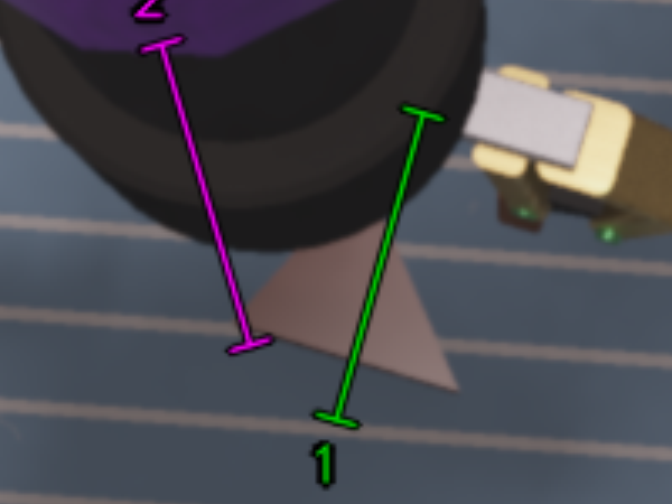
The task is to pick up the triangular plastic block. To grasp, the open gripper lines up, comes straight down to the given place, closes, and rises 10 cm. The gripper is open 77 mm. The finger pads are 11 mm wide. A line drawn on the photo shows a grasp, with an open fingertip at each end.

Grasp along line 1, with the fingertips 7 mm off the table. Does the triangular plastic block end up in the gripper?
Yes.
